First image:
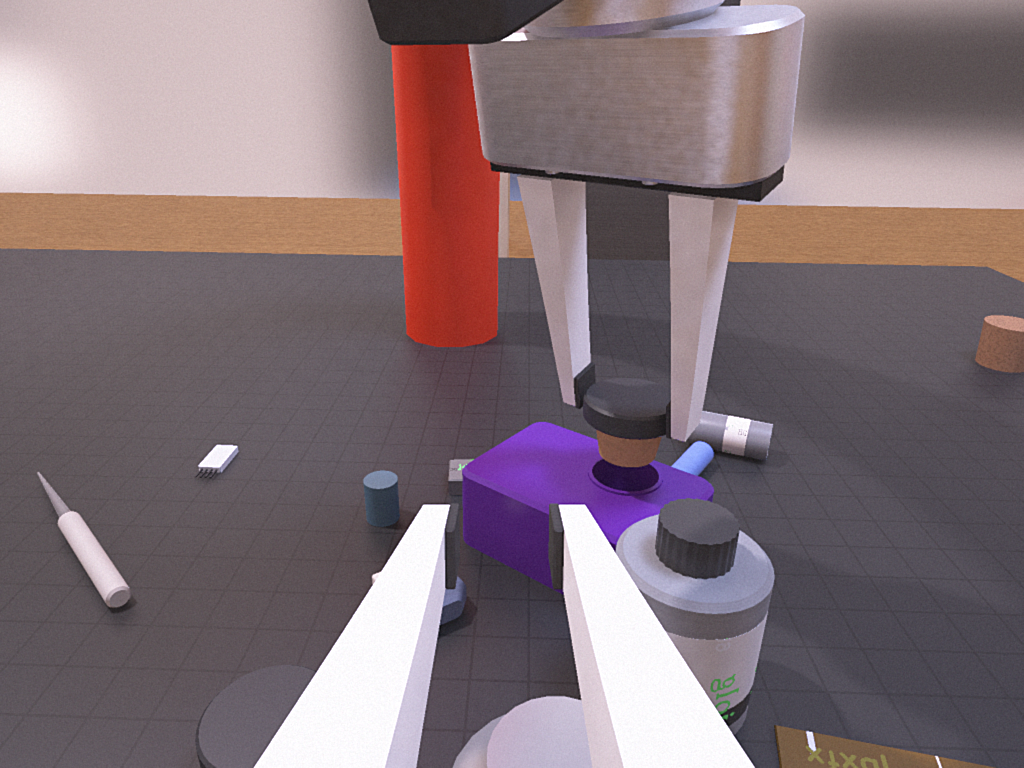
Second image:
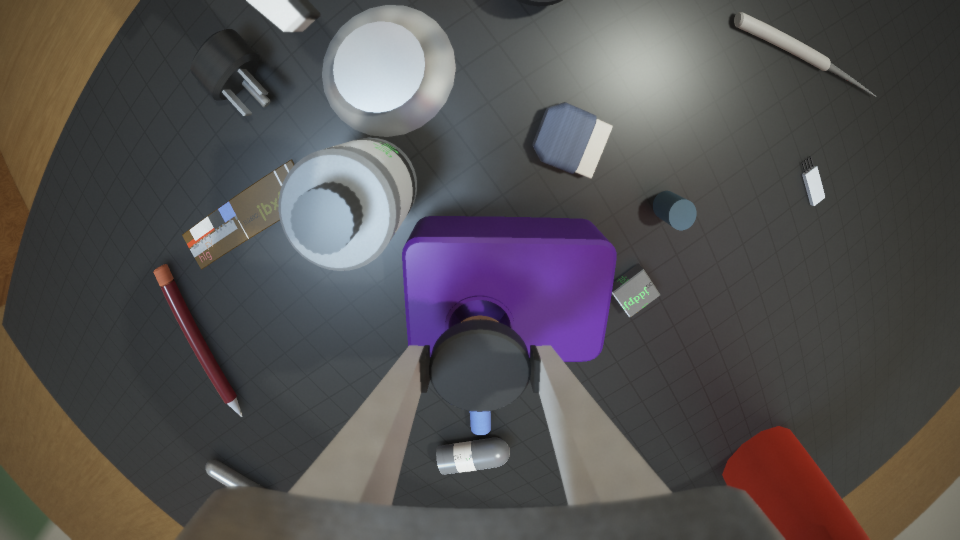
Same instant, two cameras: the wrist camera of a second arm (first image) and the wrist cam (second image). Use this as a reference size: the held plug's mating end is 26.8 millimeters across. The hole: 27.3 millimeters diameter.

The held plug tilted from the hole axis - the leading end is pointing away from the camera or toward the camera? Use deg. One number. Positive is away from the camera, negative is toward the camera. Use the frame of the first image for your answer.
0.0
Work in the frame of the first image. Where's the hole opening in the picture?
(625, 473)
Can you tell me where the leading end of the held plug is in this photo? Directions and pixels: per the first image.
(626, 452)
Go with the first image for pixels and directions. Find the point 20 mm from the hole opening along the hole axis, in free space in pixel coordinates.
(629, 430)
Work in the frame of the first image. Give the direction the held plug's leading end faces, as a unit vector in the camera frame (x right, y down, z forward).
[-0.01, 0.92, 0.40]
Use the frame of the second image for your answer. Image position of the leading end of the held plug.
(480, 339)
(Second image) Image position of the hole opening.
(479, 327)
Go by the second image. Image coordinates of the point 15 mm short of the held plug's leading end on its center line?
(480, 359)
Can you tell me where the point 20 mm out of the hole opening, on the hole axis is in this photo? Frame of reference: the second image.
(479, 353)
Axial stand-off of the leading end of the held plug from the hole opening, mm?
9.6 mm
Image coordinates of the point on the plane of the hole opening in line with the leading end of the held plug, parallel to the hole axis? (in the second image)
(480, 328)
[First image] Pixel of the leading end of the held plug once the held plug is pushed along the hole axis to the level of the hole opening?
(625, 472)
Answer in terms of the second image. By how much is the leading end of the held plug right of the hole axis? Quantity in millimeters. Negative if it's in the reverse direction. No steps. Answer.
+0.2
